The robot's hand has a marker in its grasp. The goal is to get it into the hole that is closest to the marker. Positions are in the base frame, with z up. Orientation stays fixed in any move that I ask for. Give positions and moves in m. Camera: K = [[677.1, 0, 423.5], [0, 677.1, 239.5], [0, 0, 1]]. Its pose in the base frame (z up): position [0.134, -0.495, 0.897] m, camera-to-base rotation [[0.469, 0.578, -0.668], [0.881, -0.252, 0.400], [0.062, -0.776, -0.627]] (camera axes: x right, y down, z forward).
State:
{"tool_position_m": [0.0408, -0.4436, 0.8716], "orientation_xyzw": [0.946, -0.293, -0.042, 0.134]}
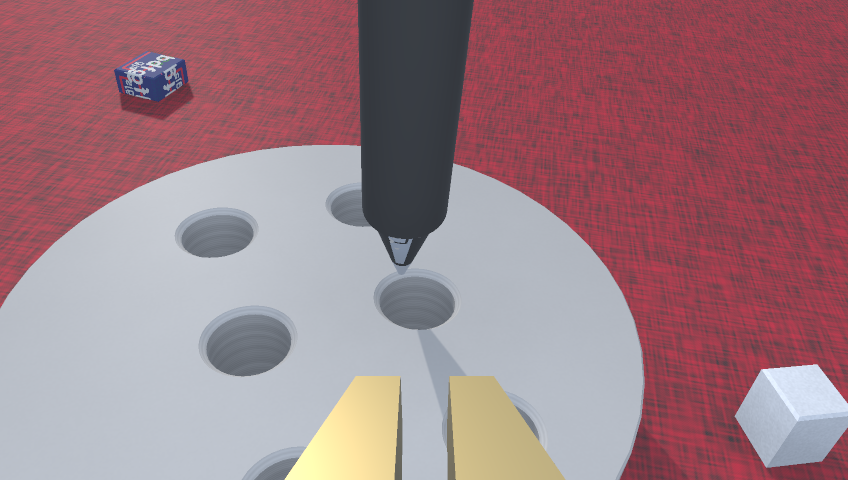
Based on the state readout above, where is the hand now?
[0.0408, -0.4436, 0.8716]
